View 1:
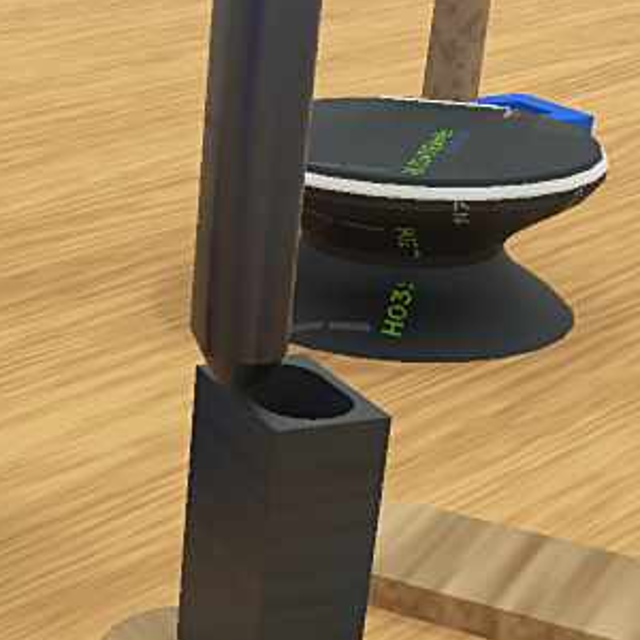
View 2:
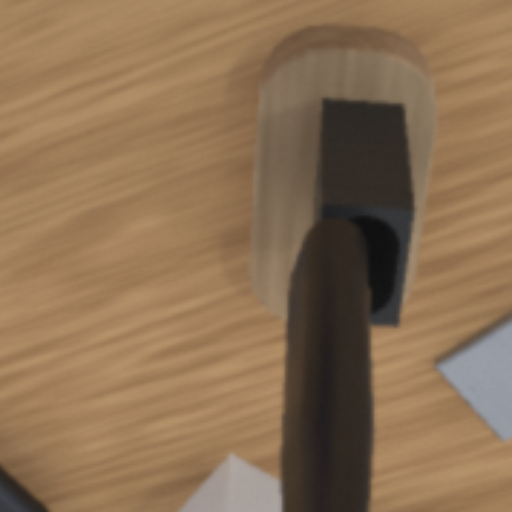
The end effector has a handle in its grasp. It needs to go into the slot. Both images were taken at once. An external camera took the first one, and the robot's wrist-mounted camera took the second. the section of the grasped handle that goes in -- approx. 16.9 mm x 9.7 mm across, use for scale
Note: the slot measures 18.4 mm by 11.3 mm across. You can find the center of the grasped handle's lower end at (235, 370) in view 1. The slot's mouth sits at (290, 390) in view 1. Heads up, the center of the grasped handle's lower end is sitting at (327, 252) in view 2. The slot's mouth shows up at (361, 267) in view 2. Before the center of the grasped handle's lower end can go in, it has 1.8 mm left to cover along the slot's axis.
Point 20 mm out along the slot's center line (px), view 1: (307, 220)
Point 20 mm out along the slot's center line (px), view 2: (364, 339)
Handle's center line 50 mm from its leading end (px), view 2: (326, 458)
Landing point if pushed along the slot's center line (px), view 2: (327, 246)
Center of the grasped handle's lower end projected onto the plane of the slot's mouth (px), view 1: (233, 385)
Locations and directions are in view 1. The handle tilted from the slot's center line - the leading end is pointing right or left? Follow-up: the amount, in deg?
0 degrees
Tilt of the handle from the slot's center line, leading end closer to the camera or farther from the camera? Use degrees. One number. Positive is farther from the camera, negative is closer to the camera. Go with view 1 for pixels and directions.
0
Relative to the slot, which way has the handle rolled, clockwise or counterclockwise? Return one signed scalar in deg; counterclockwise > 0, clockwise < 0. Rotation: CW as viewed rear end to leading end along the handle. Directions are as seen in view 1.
-13
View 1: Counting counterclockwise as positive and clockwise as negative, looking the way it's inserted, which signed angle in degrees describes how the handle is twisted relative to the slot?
-13°
